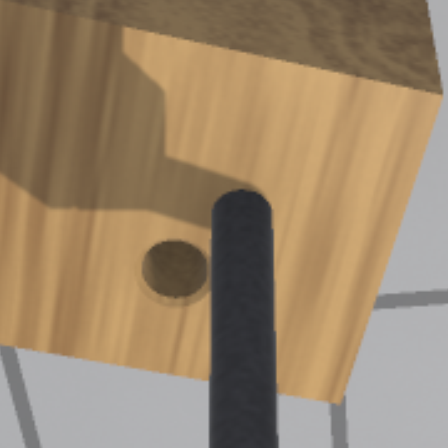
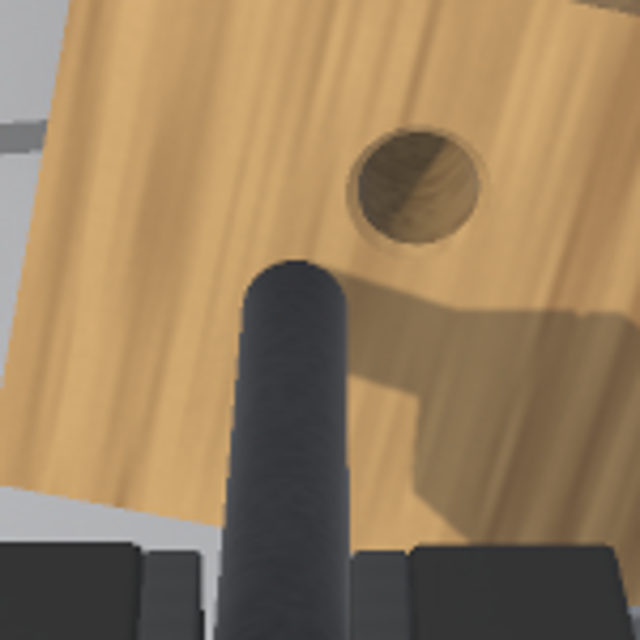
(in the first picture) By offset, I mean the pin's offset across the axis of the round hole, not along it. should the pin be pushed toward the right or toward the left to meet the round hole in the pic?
toward the left
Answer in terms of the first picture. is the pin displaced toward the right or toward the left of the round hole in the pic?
toward the right
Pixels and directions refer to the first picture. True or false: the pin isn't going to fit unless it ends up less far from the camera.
False
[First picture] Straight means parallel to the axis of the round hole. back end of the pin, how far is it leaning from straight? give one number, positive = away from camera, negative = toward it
+8°
